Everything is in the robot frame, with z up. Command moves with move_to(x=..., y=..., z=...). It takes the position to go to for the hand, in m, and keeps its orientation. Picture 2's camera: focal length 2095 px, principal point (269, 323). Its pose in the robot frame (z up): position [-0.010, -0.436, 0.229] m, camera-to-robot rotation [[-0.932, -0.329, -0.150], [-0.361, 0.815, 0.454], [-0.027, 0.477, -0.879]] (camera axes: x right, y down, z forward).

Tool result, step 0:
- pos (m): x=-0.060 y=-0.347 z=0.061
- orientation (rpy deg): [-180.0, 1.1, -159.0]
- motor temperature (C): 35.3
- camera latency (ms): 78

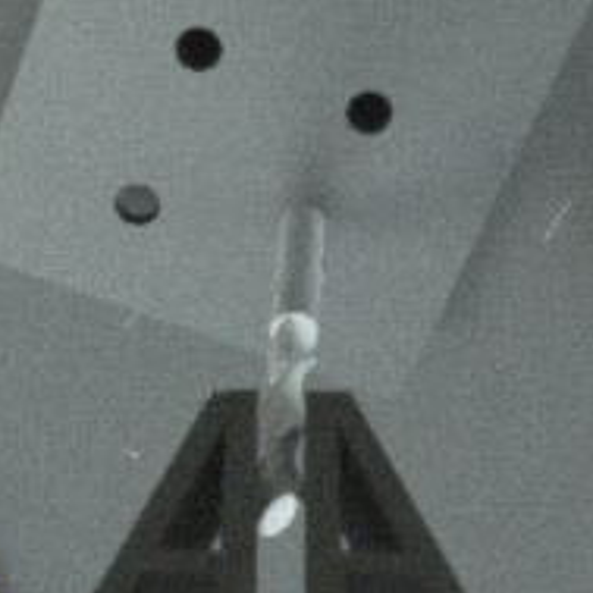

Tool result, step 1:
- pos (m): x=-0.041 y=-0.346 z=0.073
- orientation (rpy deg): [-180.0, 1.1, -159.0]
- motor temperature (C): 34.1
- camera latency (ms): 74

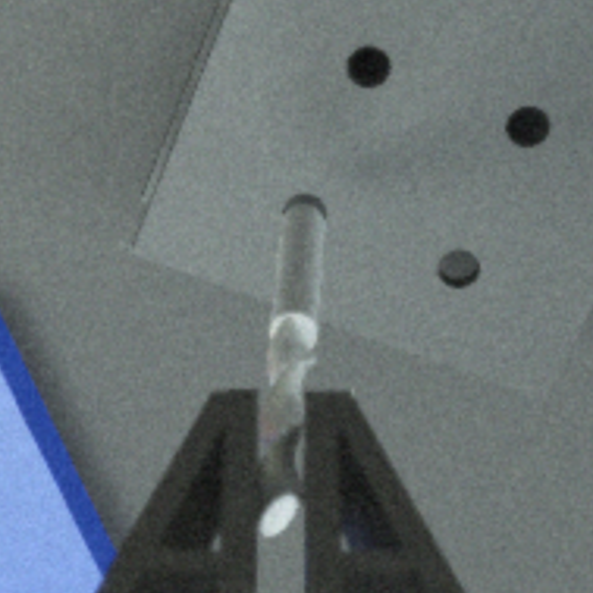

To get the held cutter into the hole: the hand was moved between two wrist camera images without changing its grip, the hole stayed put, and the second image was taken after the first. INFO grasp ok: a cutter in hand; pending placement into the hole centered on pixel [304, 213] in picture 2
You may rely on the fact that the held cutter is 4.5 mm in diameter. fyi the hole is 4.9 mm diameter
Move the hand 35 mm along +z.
move_to(x=-0.041, y=-0.346, z=0.108)
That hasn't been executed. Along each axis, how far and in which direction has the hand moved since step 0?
x=0.019 y=0.001 z=0.012
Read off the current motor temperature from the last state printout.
34.1 C
